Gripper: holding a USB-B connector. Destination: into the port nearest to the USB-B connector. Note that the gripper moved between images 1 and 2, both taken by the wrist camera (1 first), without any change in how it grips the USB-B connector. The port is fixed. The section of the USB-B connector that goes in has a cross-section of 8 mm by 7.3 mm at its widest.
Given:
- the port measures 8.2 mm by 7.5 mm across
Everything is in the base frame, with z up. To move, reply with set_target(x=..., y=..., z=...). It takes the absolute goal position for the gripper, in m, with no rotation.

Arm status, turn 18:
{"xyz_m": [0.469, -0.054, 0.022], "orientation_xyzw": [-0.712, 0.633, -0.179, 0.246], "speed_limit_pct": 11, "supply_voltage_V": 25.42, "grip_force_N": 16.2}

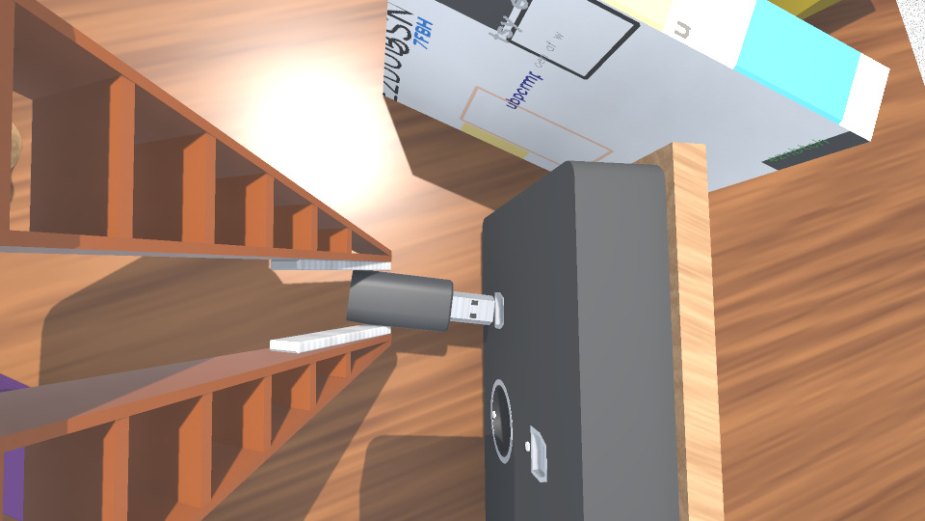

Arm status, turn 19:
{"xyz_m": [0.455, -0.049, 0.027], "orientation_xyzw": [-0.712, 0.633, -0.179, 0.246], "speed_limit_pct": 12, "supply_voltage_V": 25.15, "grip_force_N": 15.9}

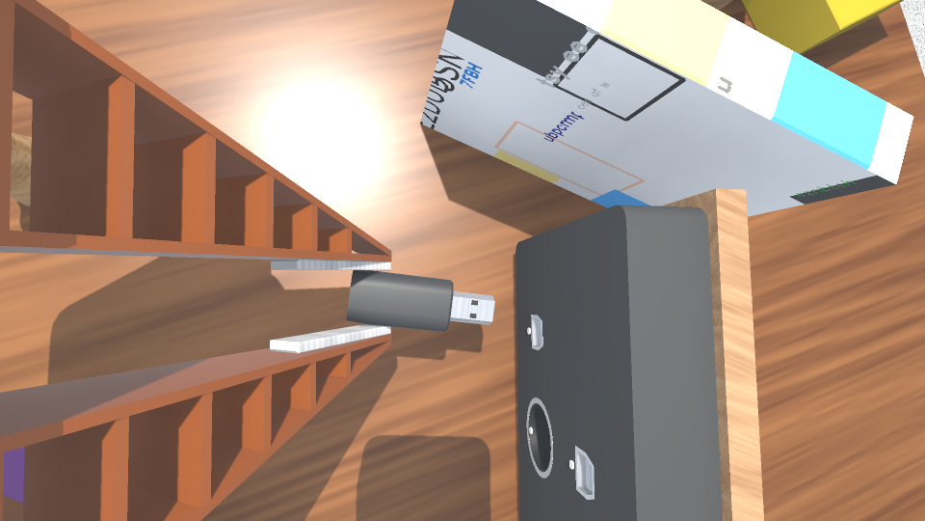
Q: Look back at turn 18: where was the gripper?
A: [0.469, -0.054, 0.022]
